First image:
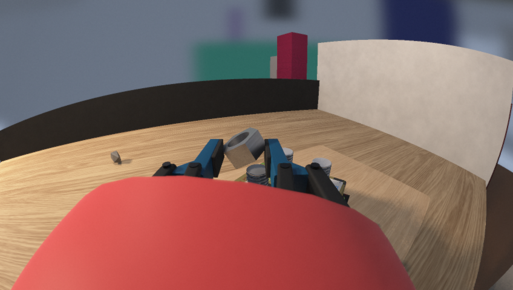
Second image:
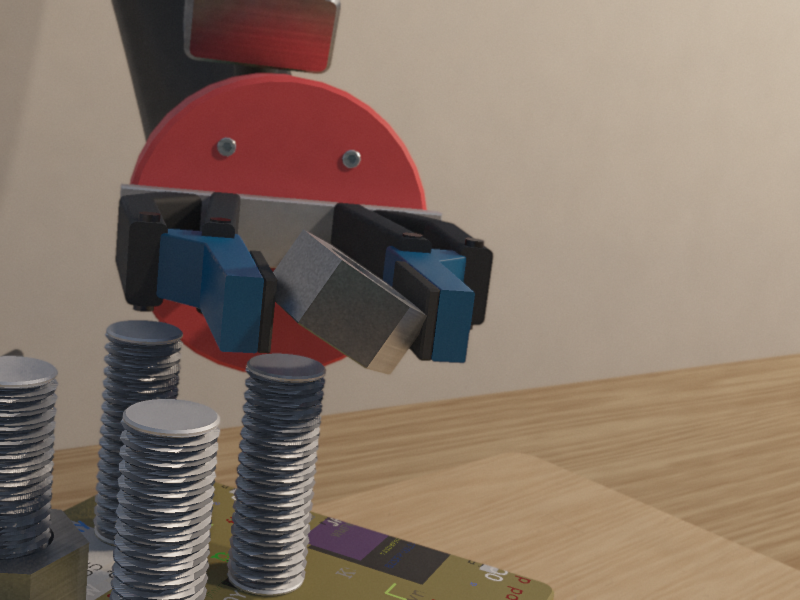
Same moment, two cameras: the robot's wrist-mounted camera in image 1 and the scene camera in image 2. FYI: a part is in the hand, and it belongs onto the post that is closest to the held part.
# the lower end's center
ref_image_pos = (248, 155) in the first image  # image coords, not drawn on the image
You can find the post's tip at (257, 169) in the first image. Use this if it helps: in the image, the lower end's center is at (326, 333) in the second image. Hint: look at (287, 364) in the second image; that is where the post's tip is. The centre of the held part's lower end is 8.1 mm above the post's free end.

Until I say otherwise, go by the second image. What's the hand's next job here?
Swing the part's top 29° left and 7° to the near side, pivoting on its lower end. Move the part 6.9 mm left and 3.9 mm to the far side. Then slide it straight on.
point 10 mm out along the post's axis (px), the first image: (257, 155)
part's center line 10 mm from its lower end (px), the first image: (241, 143)
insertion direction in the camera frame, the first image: [0.00, 0.92, 0.38]
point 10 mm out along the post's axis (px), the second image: (292, 314)
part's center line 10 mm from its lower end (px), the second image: (357, 289)
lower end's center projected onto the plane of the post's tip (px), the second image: (322, 374)
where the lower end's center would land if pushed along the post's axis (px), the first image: (248, 165)

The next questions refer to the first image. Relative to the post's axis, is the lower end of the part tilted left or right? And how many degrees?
right, 30°
